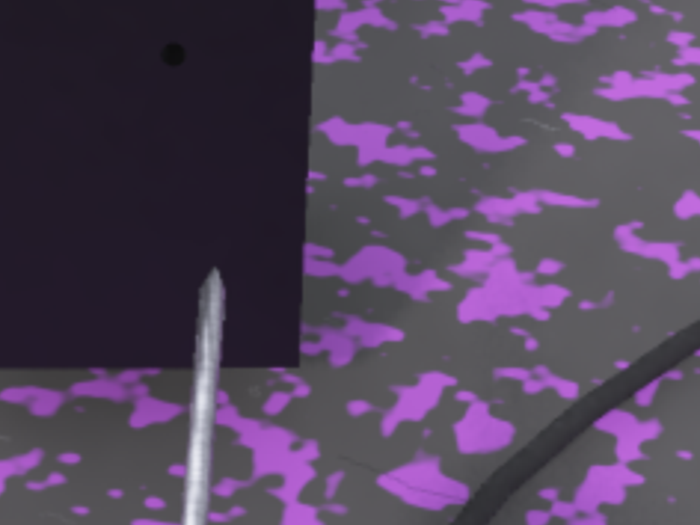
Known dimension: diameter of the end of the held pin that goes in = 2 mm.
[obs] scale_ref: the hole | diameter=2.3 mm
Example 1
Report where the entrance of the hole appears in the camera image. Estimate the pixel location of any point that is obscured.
(173, 54)

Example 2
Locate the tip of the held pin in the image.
(214, 268)

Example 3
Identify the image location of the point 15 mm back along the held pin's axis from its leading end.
(204, 392)

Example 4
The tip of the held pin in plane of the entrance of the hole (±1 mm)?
no

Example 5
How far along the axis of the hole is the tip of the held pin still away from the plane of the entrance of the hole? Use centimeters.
3.6 cm

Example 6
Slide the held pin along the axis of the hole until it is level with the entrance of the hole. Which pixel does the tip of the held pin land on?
(196, 54)

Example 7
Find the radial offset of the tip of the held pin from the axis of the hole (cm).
0.2
